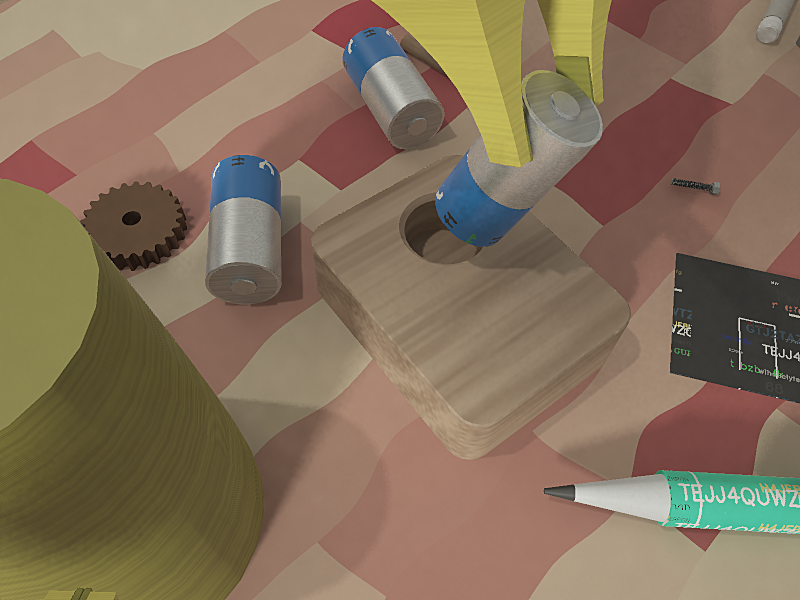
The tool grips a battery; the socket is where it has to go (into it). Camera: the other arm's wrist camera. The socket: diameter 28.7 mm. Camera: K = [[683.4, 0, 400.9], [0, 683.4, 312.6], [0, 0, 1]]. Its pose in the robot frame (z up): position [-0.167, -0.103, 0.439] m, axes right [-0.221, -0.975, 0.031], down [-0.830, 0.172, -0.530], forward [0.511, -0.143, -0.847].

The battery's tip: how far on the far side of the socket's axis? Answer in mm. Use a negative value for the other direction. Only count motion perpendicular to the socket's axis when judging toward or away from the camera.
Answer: -4.6

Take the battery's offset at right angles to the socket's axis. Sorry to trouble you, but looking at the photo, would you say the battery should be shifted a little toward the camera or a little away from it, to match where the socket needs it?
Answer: away

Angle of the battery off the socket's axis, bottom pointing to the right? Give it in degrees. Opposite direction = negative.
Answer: -22.5

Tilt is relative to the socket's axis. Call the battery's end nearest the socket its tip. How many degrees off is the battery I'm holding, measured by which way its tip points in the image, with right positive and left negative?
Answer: -22.5°

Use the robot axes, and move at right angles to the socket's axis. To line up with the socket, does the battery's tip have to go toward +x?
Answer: Yes

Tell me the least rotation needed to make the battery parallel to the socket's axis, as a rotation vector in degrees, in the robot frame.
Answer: [-21, 8, 0]

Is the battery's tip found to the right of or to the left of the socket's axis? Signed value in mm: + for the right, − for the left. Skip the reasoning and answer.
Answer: 7.4

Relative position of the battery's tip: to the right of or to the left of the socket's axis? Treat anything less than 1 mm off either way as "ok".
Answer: Right

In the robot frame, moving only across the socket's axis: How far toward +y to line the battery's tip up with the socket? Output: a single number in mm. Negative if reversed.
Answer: 5.1

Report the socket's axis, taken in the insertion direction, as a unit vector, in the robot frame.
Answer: [0.00, 0.00, -1.00]

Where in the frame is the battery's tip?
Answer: (470, 212)

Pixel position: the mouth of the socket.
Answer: (446, 227)

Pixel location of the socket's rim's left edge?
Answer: (405, 221)

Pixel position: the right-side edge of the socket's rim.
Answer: (487, 233)

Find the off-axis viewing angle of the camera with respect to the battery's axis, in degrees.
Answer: 47.0°

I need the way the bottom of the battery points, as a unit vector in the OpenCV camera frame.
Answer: [-0.41, 0.44, 0.80]

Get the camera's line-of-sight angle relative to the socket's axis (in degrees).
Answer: 39.5°

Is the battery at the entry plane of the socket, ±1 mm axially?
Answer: No

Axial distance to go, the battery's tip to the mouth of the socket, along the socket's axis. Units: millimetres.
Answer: 14.6 mm

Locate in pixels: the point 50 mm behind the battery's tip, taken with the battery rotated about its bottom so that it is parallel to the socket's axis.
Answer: (493, 87)

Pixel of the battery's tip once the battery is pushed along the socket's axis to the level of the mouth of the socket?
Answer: (465, 240)
